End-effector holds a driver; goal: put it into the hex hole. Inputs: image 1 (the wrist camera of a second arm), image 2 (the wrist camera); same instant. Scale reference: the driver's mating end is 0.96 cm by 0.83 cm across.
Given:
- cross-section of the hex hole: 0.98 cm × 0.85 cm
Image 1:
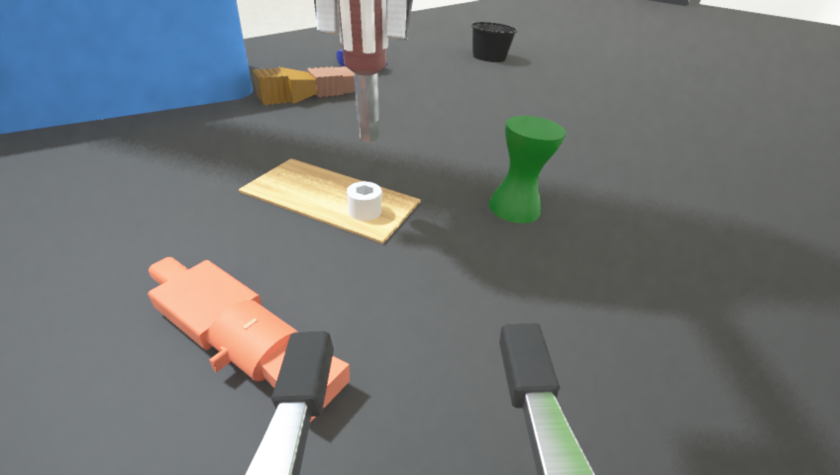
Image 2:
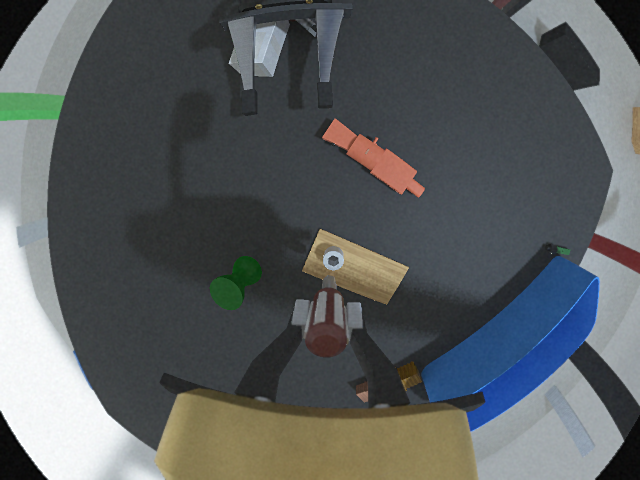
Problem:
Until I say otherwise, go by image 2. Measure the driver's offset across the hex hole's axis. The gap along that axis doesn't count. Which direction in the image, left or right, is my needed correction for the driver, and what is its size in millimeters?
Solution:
Right, 1 mm

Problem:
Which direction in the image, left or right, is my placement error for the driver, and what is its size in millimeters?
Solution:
Left, 1 mm

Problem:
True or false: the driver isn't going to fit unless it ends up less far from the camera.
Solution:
True

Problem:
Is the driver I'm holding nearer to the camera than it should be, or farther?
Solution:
It's farther than it should be.

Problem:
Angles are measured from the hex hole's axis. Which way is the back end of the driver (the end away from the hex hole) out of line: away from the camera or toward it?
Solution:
Toward it
